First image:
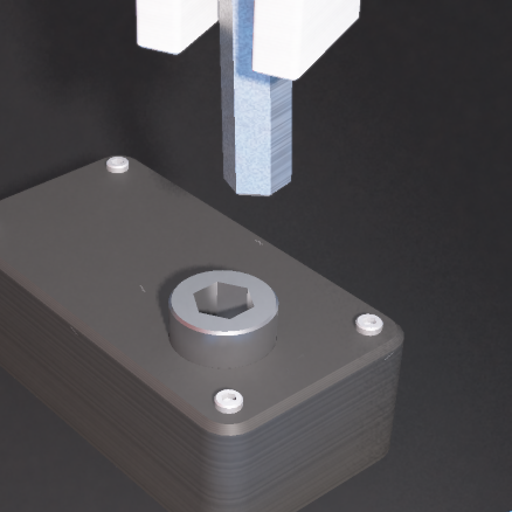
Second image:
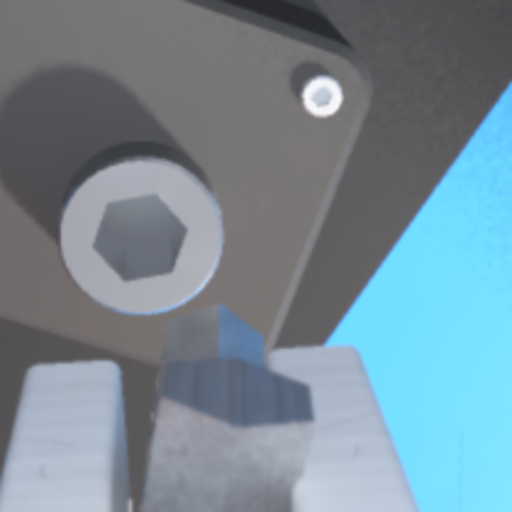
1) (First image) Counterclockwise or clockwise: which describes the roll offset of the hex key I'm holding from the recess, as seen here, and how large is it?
Counterclockwise, 10°.
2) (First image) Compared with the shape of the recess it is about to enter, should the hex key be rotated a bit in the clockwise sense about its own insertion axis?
Yes
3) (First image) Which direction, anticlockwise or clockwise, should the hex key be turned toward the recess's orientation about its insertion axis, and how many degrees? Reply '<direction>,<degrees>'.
clockwise,10
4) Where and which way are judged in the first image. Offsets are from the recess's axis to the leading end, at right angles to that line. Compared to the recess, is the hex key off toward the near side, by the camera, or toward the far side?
Toward the near side, 5.1 mm.
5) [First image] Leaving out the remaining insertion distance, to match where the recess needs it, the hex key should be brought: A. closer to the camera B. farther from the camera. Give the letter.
B
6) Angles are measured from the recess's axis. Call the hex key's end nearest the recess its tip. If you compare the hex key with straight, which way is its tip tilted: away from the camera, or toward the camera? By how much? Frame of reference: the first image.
Toward the camera, 2 degrees
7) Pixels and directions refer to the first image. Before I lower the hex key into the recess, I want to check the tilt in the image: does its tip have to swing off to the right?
No
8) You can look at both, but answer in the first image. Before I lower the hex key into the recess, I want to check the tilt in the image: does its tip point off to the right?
Yes
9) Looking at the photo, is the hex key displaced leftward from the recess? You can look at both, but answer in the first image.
No
